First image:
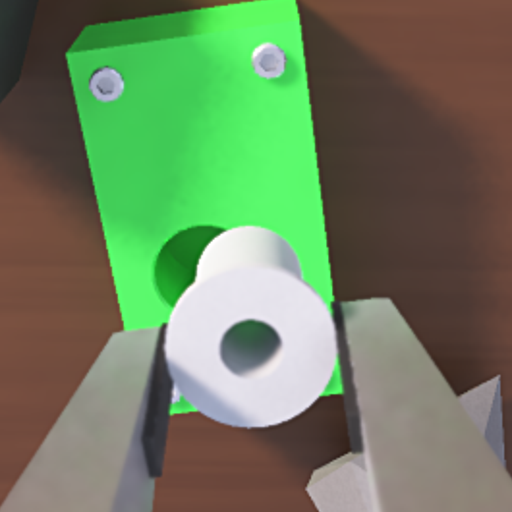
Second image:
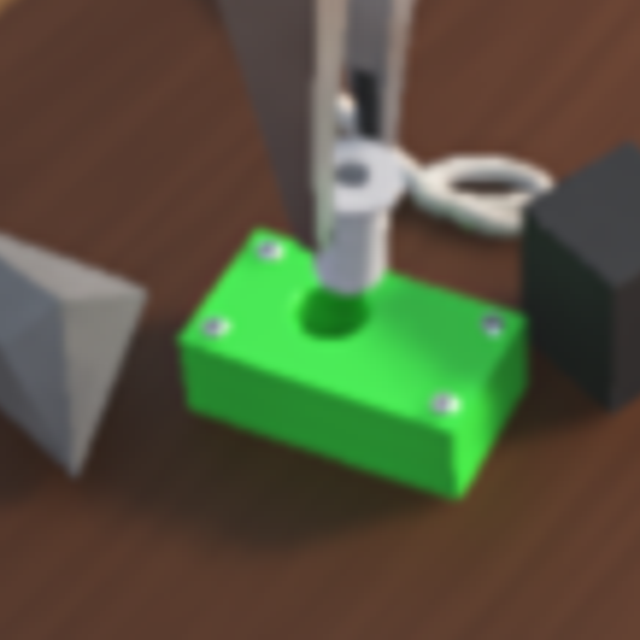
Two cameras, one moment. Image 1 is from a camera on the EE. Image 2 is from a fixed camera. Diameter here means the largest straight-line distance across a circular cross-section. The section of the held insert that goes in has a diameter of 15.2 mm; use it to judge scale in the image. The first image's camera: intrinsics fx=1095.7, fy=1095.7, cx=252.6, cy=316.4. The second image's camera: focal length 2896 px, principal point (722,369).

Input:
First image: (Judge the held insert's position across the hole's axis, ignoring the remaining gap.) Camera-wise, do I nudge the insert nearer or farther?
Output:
farther
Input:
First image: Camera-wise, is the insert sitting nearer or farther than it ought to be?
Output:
nearer
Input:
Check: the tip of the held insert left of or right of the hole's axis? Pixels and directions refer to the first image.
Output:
right
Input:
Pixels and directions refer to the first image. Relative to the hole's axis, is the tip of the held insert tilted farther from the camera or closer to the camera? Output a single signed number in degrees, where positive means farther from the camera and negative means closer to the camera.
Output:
6
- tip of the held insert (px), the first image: (249,277)
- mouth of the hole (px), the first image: (205,274)
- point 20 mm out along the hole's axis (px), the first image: (200,325)
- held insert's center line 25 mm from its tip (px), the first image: (250,336)
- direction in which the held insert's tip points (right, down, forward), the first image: [-0.01, -0.33, 0.94]
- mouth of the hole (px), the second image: (331,310)
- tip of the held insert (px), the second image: (348,265)
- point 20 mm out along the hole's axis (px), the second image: (326,248)
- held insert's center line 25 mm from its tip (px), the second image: (351,188)
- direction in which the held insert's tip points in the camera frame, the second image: [-0.13, 0.61, 0.78]
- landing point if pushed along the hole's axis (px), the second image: (354,352)
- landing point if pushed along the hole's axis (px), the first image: (250,211)
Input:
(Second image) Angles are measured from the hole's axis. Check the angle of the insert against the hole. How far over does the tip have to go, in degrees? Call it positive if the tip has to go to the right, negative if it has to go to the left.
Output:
+4°
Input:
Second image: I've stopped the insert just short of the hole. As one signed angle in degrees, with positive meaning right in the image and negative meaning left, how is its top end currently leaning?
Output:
4°
